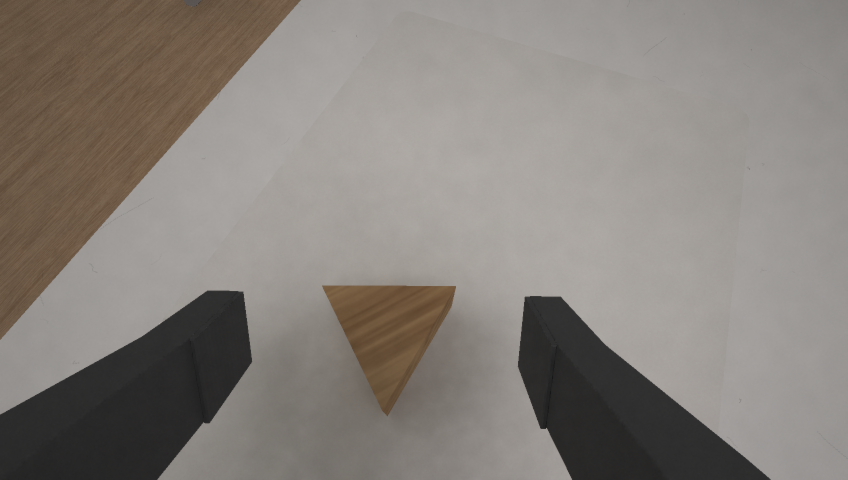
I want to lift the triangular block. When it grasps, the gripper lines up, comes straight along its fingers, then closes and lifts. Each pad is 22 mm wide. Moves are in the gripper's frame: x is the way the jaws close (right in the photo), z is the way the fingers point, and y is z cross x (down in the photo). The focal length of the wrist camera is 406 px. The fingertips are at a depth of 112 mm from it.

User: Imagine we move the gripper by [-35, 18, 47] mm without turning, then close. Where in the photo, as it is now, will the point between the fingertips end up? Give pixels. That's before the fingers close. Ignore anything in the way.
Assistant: [308, 308]

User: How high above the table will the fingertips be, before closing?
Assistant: 29 mm

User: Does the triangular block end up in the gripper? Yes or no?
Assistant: No
